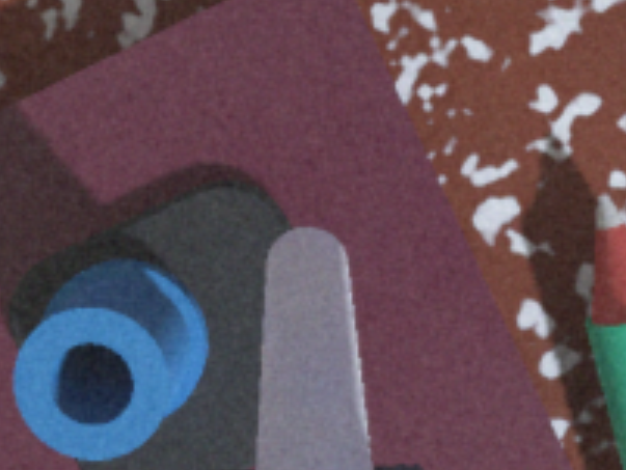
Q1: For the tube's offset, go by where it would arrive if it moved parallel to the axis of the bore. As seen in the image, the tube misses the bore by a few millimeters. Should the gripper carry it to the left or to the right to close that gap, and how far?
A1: To the left, 28.0 mm
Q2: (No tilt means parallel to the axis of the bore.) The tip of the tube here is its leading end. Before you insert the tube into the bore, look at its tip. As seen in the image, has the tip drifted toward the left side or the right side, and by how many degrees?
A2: The left side, 3 degrees
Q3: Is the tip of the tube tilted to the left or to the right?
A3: The tip is tilted to the left.
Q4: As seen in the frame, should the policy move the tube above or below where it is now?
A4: Below
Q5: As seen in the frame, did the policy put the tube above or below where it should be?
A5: Above
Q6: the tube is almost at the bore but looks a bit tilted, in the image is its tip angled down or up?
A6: its tip is angled up.
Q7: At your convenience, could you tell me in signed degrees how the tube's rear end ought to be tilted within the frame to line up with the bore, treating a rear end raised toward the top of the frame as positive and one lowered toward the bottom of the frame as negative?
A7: +10°
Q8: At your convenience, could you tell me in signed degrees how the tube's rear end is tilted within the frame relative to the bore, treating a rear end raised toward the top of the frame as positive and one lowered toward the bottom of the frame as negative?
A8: -10°
